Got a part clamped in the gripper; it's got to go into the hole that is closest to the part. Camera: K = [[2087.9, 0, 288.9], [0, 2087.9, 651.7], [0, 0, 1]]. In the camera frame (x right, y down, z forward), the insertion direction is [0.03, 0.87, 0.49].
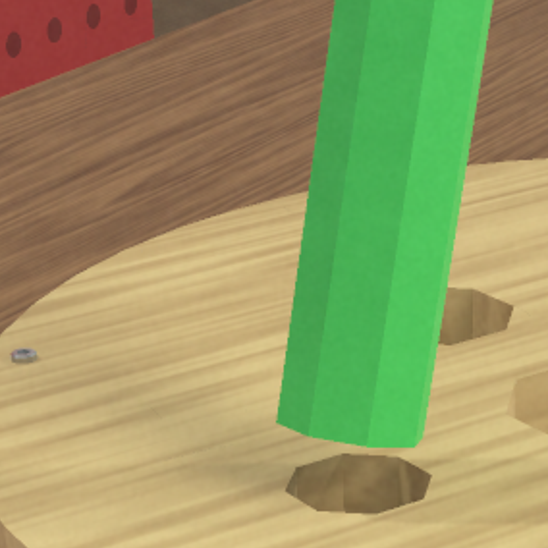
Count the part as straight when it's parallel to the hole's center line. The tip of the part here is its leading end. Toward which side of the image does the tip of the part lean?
Left

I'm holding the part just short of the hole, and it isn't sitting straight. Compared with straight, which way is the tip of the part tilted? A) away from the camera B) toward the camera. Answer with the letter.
B
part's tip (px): [350, 430]
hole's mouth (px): [358, 483]
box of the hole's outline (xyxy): [286, 454, 430, 513]
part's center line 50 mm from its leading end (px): [400, 96]
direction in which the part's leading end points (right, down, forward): [-0.14, 0.95, 0.29]
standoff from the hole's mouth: 9.2 mm
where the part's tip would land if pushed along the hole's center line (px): [351, 485]
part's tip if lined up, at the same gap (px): [357, 428]
